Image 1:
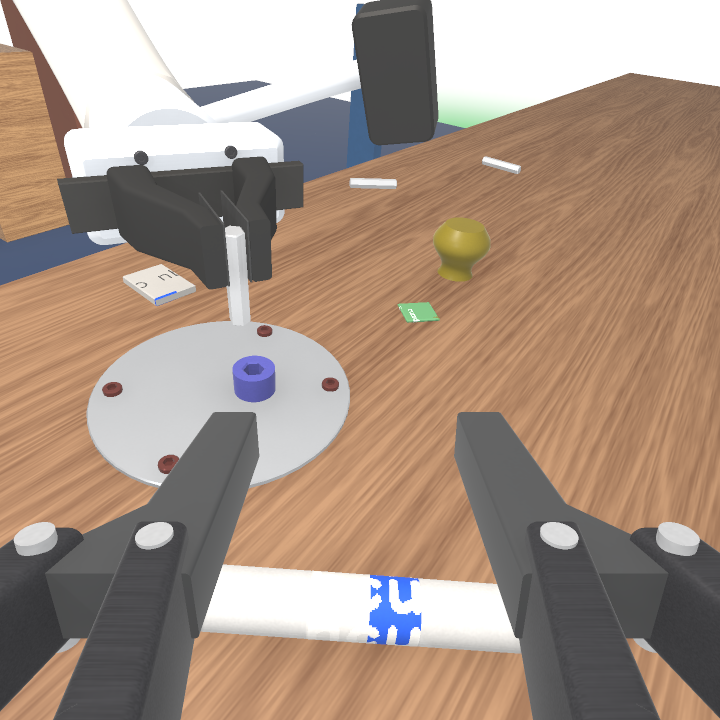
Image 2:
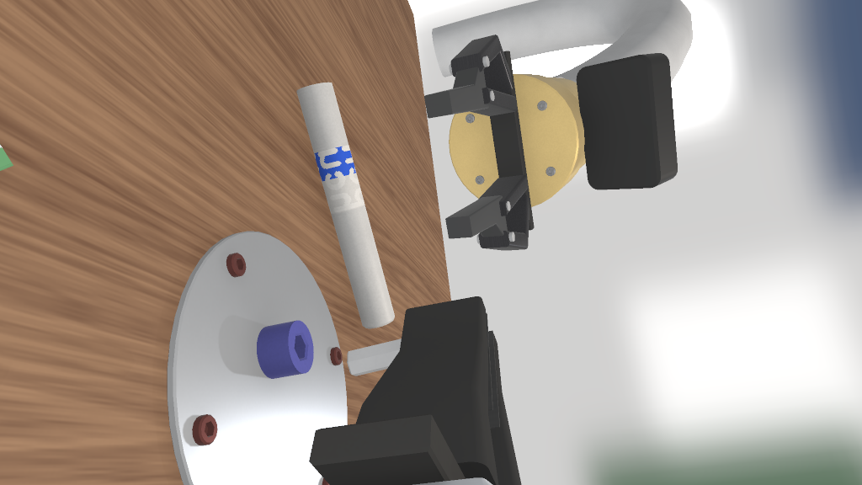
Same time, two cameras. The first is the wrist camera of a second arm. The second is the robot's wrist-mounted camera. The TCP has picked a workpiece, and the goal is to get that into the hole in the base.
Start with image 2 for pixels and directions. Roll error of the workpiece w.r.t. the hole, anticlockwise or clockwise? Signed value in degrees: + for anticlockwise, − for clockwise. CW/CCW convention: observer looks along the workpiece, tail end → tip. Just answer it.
-14
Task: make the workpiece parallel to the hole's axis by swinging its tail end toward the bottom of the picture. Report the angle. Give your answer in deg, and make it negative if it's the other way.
3
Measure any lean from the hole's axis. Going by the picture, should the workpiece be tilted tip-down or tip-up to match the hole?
tip-up
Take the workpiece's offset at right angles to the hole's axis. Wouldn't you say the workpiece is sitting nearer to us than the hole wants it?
Yes
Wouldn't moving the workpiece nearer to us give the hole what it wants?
No
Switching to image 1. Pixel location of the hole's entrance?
[253, 368]
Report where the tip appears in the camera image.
[240, 320]
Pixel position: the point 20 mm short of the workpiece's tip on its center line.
[236, 274]
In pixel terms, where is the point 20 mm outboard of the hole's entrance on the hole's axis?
[251, 323]
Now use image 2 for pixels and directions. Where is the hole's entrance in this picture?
[301, 346]
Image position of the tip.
[350, 364]
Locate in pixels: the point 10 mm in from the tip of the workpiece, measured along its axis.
[384, 356]
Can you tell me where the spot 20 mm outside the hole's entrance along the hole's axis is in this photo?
[364, 335]
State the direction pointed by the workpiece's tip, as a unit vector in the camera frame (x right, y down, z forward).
[-0.96, 0.25, 0.10]
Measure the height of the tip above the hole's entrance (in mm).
16
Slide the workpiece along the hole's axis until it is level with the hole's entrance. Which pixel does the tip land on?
[297, 373]
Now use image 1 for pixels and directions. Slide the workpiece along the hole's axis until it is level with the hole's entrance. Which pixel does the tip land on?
[243, 356]
